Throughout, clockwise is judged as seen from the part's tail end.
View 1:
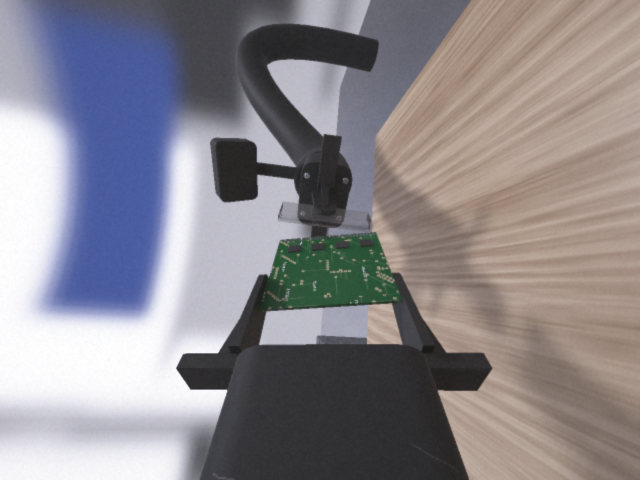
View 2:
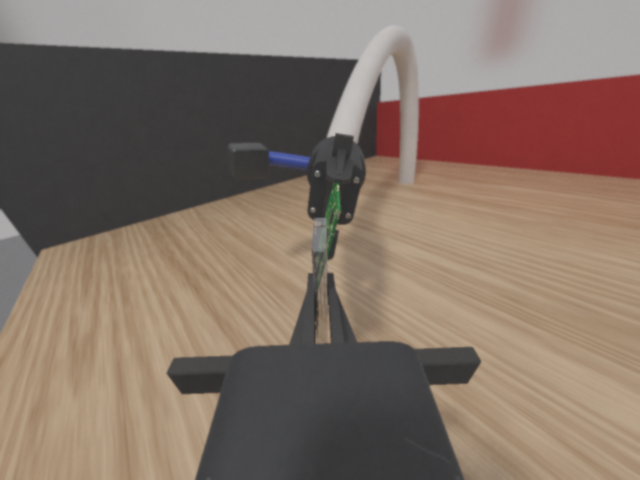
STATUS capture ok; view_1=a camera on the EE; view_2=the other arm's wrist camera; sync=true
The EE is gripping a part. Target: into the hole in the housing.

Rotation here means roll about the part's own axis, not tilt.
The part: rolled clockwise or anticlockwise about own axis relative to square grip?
anticlockwise
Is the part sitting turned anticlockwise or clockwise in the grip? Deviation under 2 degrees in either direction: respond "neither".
anticlockwise
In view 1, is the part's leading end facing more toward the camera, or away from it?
away
